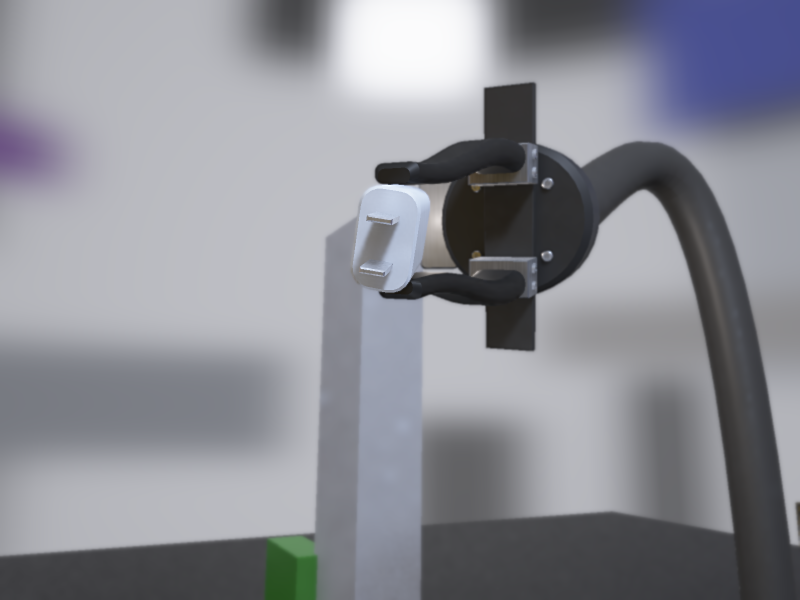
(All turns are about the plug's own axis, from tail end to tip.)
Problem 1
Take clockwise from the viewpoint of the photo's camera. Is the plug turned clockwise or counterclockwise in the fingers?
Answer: clockwise
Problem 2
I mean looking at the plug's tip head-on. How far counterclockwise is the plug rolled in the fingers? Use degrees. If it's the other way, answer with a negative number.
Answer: -10
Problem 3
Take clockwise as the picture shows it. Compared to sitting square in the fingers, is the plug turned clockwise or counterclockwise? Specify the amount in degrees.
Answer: clockwise, 10 deg
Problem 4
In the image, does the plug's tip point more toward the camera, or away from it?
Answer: toward
